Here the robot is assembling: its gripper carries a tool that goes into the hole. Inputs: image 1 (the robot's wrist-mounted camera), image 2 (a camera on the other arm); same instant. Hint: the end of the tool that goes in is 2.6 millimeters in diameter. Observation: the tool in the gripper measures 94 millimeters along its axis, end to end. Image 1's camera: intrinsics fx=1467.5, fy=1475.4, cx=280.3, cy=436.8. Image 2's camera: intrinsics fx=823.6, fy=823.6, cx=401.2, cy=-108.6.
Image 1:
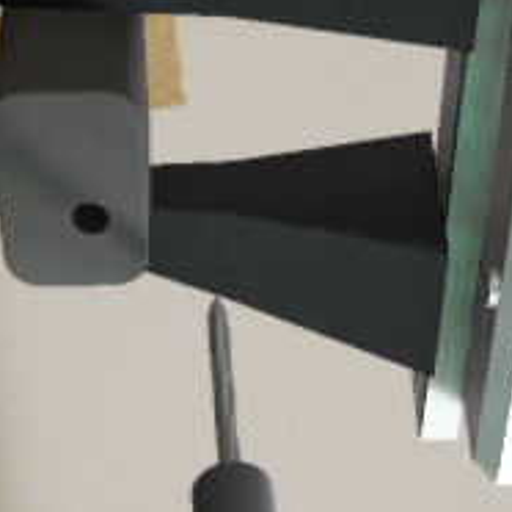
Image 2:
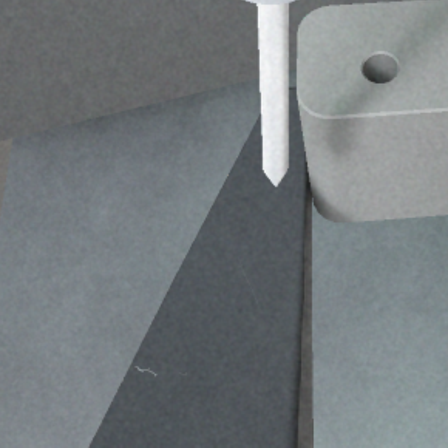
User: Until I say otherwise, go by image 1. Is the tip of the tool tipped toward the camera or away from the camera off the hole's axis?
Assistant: away
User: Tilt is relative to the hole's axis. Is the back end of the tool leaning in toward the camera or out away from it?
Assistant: toward
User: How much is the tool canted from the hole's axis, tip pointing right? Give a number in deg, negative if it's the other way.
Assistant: -1.3
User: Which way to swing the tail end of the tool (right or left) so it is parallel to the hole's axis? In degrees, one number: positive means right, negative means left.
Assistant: -1.3
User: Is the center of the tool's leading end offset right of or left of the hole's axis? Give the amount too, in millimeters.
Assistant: right, 15.6 mm
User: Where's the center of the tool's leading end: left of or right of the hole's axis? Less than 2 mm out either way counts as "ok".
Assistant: right
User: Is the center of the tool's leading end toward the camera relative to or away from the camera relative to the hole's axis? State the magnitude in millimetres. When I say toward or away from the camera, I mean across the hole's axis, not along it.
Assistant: away, 11.6 mm
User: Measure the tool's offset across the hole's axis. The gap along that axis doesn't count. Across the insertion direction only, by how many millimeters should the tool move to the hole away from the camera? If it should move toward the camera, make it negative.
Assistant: -11.6 mm
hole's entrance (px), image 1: (89, 219)
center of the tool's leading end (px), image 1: (216, 297)
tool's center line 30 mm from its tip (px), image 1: (229, 452)
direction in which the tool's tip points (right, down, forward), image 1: [-0.08, -0.64, 0.76]
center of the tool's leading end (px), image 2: (276, 184)
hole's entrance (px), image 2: (380, 67)
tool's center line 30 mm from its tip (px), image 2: (273, 12)
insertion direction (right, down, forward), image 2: [0.00, 0.75, 0.67]
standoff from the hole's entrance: 0.2 mm
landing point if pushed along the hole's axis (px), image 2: (276, 185)
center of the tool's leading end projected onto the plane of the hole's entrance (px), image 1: (216, 296)
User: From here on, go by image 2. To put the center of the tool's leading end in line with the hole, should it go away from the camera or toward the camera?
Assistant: away
